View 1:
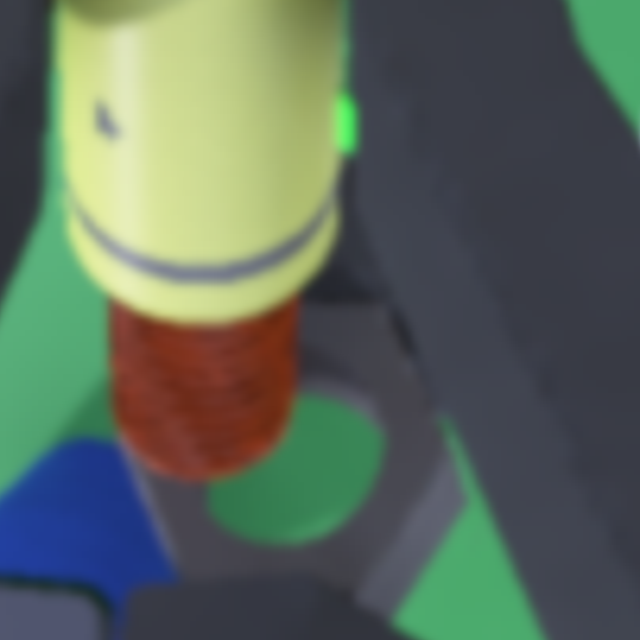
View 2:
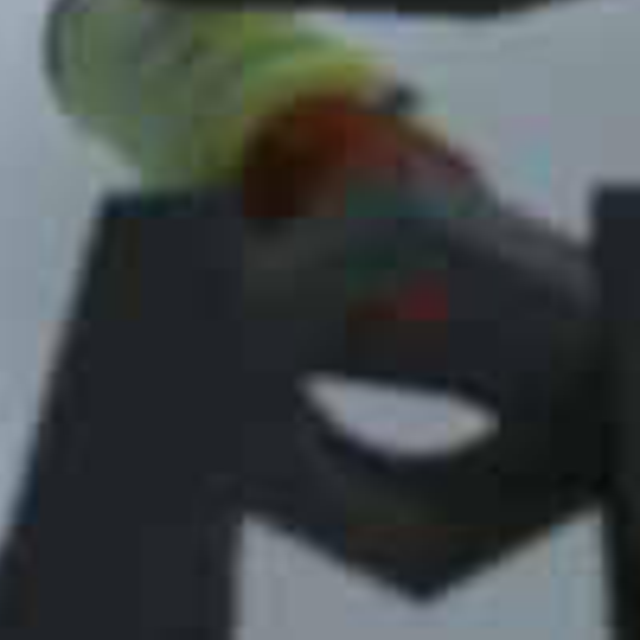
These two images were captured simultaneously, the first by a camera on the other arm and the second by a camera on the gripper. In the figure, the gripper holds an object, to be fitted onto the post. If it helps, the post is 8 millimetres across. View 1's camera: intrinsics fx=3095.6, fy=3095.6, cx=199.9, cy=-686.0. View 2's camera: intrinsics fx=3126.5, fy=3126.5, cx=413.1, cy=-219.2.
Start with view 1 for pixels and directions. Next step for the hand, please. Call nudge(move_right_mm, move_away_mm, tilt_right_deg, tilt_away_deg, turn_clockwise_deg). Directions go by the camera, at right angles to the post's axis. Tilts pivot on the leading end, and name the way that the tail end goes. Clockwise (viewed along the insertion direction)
nudge(-3.4, 0.0, -9, -14, 0)
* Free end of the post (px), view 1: (203, 401)
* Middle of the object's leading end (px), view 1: (282, 440)
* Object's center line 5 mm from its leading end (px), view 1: (298, 479)
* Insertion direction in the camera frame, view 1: [0.00, -0.81, -0.59]
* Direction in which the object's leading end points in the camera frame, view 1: [-0.16, -0.63, -0.76]
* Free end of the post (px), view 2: (404, 236)
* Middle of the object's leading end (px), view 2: (417, 341)
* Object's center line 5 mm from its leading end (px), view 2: (418, 391)
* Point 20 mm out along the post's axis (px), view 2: (569, 356)
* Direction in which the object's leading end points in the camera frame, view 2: [-0.01, -0.19, 0.98]
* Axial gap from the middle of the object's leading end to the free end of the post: 3 mm
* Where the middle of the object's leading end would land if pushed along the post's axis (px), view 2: (398, 325)
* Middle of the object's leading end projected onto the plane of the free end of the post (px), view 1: (283, 403)
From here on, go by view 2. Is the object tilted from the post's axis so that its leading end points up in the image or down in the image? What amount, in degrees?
Up, 7.6°
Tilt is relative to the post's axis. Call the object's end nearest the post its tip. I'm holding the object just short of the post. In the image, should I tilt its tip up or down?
Down
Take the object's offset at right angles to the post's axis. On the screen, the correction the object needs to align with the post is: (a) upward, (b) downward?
(a) upward
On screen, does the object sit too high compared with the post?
No
